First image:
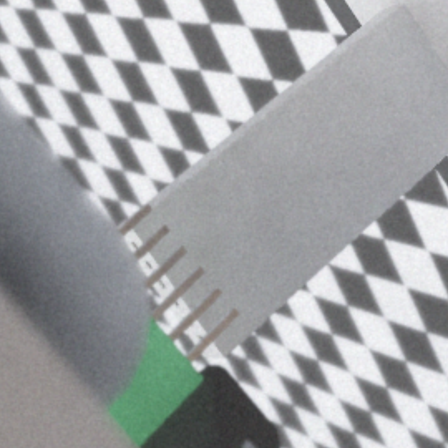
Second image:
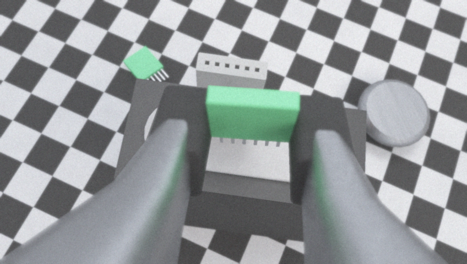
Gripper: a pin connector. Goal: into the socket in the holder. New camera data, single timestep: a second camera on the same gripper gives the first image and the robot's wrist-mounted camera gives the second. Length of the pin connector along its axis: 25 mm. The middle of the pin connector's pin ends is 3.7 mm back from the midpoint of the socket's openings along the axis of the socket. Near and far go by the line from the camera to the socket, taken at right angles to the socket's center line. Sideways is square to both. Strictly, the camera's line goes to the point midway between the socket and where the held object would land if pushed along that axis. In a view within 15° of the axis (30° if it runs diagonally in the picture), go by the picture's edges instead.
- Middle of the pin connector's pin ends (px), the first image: (192, 259)
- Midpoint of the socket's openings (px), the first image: (168, 293)
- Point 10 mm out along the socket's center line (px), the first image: (100, 353)
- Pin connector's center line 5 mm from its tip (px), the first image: (155, 295)
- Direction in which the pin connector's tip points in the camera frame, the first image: [0.67, -0.62, 0.40]
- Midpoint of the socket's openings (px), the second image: (232, 66)
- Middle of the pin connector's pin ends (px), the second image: (249, 143)
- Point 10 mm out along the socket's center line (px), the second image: (234, 45)
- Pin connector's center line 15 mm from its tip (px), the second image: (251, 118)
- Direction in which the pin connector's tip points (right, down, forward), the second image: [0.01, 0.35, 0.94]
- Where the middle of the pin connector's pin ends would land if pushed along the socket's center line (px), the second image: (248, 148)
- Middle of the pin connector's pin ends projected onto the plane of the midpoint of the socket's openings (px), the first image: (220, 234)
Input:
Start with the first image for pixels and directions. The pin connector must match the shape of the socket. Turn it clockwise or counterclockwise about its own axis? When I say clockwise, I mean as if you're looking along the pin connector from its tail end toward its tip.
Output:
Clockwise
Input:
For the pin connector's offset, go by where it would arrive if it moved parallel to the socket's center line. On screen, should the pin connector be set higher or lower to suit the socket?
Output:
lower
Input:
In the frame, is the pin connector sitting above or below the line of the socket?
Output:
Above
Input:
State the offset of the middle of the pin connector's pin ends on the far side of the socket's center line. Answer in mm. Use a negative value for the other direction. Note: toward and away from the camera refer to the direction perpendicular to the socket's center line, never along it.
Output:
-22
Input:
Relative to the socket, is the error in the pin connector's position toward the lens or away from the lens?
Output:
Toward the lens
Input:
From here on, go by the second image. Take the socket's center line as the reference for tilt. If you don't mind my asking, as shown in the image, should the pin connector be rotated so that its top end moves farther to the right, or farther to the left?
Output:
Its top end should move 4° farther to the right.
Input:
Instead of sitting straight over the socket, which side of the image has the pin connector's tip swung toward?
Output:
Right
